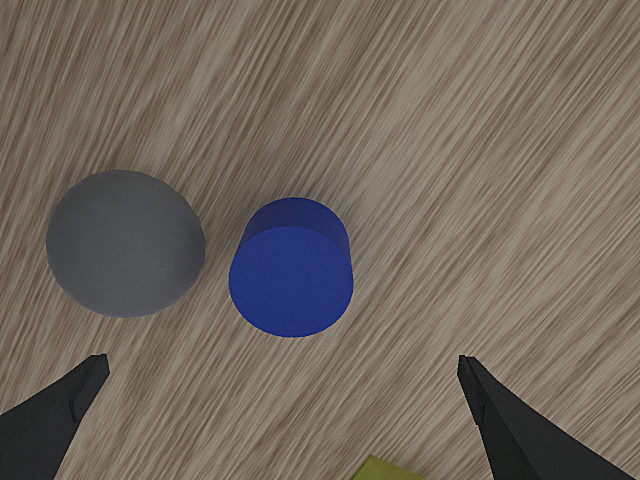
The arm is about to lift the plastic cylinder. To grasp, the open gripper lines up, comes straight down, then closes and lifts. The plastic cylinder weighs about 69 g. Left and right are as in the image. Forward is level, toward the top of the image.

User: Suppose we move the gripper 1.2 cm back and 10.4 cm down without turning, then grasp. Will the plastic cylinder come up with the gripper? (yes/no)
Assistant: yes

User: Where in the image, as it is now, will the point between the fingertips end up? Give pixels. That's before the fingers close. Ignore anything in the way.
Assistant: [300, 244]

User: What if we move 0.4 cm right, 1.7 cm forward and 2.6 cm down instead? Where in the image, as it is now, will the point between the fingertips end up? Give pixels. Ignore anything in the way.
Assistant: [301, 257]

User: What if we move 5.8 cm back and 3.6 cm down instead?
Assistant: [294, 436]

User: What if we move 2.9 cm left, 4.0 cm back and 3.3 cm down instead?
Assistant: [206, 402]

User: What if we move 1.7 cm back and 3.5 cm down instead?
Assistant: [292, 342]

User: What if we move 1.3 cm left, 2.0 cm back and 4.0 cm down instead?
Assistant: [254, 341]

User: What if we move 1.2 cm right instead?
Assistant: [329, 363]

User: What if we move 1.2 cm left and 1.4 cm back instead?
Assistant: [239, 407]
